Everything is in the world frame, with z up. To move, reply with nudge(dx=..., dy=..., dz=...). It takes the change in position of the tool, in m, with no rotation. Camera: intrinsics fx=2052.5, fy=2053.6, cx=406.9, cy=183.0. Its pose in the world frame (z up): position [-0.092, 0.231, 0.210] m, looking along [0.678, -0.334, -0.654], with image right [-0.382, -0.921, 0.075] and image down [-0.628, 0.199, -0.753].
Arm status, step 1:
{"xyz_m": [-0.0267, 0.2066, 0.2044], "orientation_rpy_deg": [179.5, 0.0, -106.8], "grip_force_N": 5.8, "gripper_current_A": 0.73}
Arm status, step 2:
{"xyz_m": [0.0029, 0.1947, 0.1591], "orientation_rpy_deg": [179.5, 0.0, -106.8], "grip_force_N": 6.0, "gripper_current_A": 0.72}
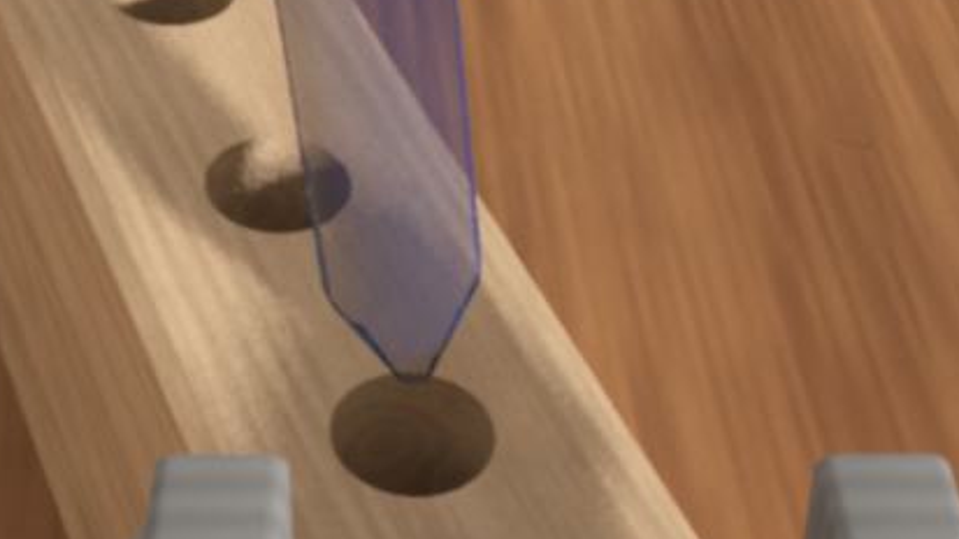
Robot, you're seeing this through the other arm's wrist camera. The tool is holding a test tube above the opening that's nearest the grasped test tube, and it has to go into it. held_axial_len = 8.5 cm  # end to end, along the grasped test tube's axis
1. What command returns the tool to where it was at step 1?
nudge(dx=-0.0296, dy=0.0119, dz=0.0453)
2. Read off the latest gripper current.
0.72 A
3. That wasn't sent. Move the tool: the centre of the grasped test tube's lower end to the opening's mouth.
nudge(dx=-0.0030, dy=0.0011, dz=-0.0033)
